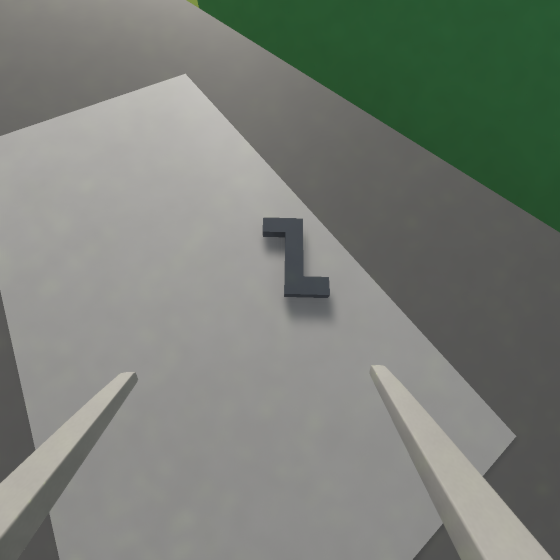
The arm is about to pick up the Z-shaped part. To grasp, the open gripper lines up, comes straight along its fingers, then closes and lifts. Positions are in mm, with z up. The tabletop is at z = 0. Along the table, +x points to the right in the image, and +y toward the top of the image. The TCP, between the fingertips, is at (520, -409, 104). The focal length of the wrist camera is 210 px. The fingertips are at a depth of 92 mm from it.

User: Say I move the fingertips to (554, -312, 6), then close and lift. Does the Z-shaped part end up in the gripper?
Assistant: Yes
